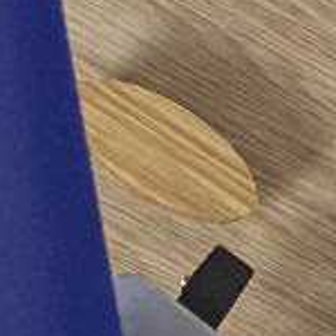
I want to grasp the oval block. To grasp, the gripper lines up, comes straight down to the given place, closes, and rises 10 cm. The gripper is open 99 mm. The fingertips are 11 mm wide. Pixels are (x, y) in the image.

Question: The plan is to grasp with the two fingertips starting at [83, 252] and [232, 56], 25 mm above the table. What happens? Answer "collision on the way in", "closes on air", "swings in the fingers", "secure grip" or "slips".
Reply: secure grip
